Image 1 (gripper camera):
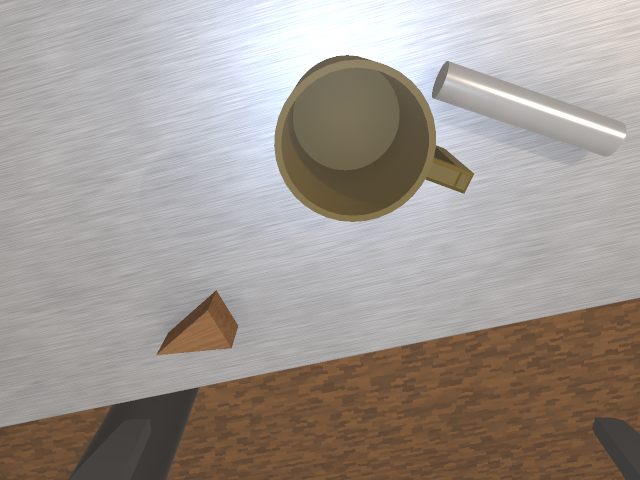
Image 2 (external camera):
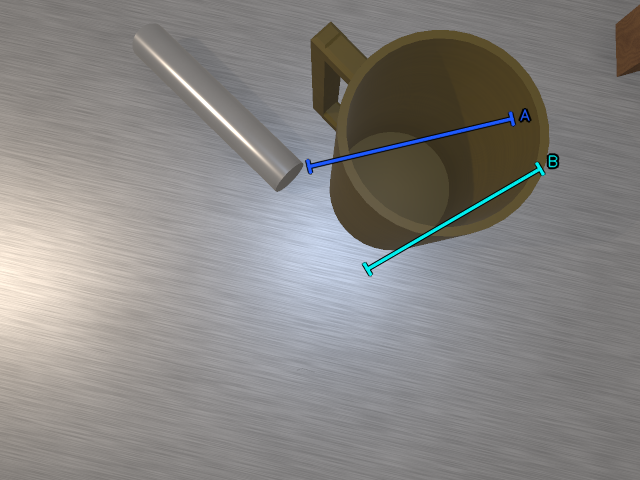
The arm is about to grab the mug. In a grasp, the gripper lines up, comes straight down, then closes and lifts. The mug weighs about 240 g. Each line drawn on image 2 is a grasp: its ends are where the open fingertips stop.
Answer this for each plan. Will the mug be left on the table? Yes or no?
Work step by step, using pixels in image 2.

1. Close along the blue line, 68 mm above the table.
Open fingertips: [309, 166] and [511, 118]
Way in: clear.
The fingers overlap it by 32 mm from their tips.
Width at the pads: 78 mm
Once gripped, the pads press on it about 10° from head-on.
Weight: about 240 g
Center of mass: [398, 162], 5 mm horizontally from the middle of where it's gripped
The pads can hold that.
Answer: No
